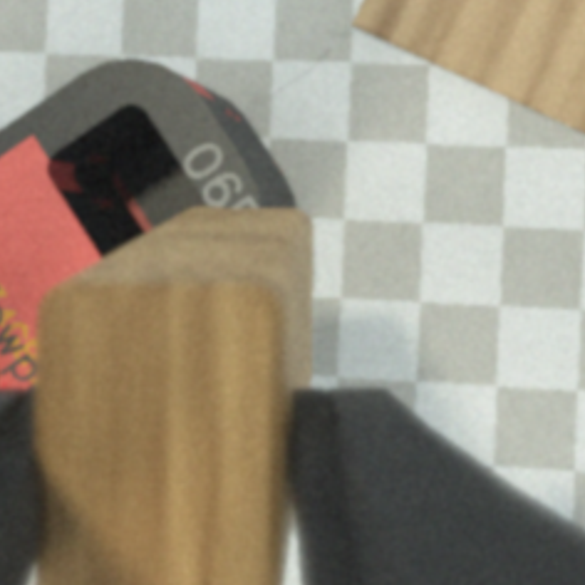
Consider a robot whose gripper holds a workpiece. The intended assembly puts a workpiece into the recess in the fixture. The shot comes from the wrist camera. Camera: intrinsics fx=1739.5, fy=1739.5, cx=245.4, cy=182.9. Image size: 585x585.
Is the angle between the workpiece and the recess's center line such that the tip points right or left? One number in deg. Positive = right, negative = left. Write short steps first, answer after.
Tip at (245, 301)
50 mm back along its center line: (205, 373)
If it were straight, that would be at (147, 325)
The difference has a component of 57.4 px right
At about 13.39 px/mm, that's 57.4 / 13.39 = 4.3 mm
Its tail end leans asin(4.3 / 50) = 5° that way, so its tip points left
=> -5
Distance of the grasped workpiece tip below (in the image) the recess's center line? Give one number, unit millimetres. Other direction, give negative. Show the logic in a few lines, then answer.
Tip at (245, 301), recess at (131, 197)
Gap along the axis ≈ 35.1 mm
Pushed straight in, it lands at (286, 291)
Its miss has a component of 94.1 px down in the image
Scale that way ≈ 8.14 px/mm
Offset = 94.1 / 8.14 = 11.6 mm
=> 11.6
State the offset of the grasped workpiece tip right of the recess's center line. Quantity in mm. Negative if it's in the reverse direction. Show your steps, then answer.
Tip at (245, 301), recess at (131, 197)
Gap along the axis ≈ 35.1 mm
Pushed straight in, it lands at (286, 291)
Its miss has a component of 155.0 px right
Scale that way ≈ 8.03 px/mm
Offset = 155.0 / 8.03 = 19.3 mm
=> 19.3
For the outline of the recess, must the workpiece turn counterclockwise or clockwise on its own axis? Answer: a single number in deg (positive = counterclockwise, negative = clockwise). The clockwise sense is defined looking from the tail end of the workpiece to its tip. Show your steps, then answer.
Across its tip, its midline runs from (185, 300) to (305, 302)
Matched to the recess, that would run from (195, 334) to (295, 268)
So it's rolled about 35° clockwise
=> 35
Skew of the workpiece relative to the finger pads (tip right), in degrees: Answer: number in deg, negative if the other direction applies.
3
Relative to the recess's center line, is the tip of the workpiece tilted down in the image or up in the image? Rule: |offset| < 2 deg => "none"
up
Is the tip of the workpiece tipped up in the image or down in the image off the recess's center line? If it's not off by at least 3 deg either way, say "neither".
up
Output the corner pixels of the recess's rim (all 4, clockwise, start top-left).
(39, 163), (136, 96), (225, 231), (127, 298)
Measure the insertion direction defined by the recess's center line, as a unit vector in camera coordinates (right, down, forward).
[0.14, 0.03, 0.99]
